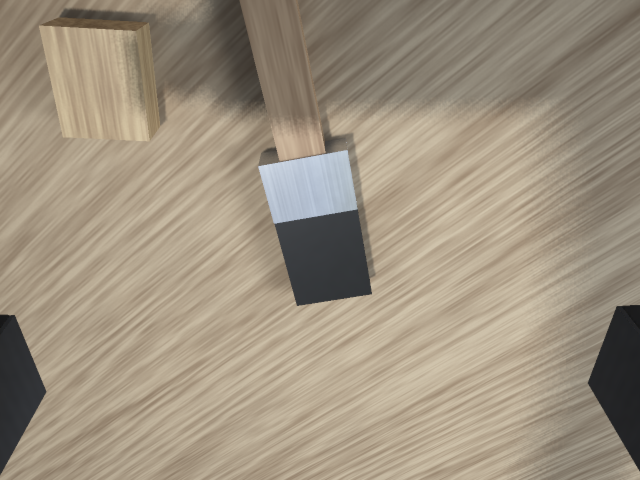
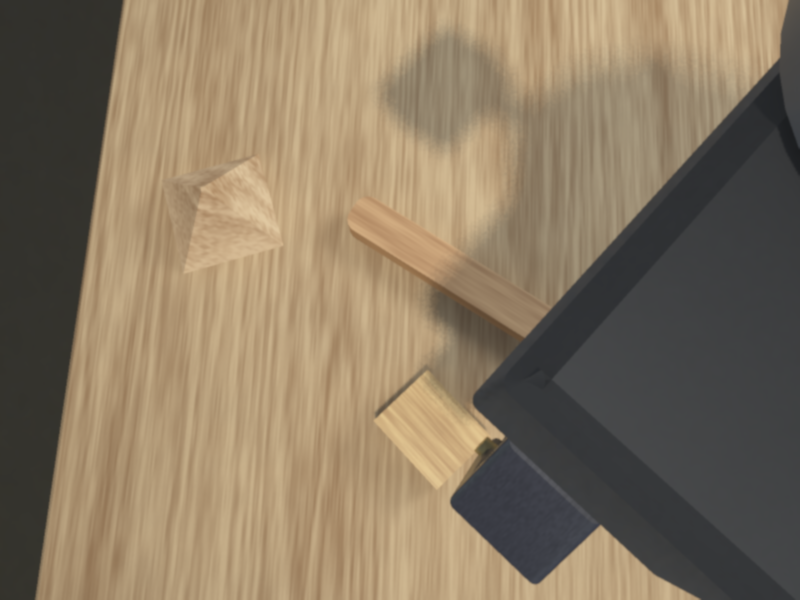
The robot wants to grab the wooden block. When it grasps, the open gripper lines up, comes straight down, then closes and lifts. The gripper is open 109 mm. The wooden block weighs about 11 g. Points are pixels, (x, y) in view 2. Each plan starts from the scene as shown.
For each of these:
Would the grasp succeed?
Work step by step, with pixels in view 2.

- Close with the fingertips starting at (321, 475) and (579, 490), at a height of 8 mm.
Way in: clear.
The fingers overlap it by 8 mm from their tips.
They meet a corner or a slope.
That's too steep for friction to hold.
Answer: No

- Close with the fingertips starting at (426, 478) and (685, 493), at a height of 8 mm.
Way in: a finger hits the wooden block at (426, 479).
Answer: No
